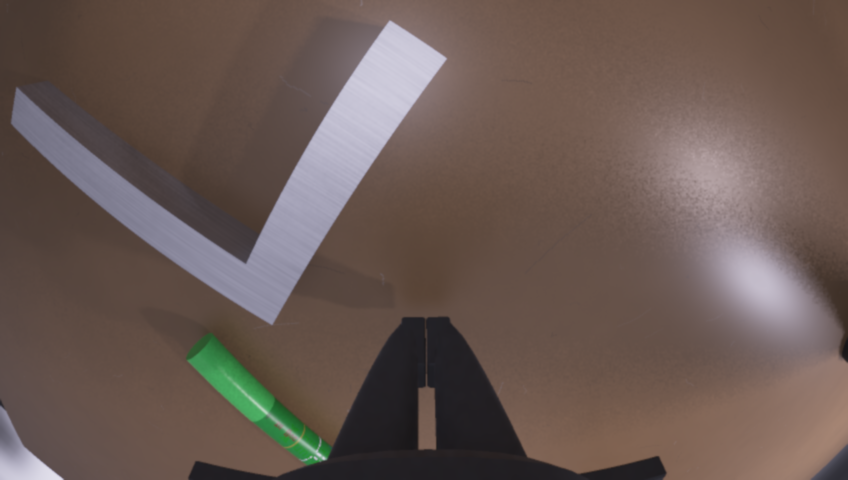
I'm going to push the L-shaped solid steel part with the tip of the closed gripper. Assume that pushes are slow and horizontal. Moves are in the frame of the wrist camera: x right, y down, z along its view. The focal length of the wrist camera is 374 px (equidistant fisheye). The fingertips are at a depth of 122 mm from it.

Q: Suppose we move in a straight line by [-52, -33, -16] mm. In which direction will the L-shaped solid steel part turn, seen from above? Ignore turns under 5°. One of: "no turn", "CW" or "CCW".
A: no turn
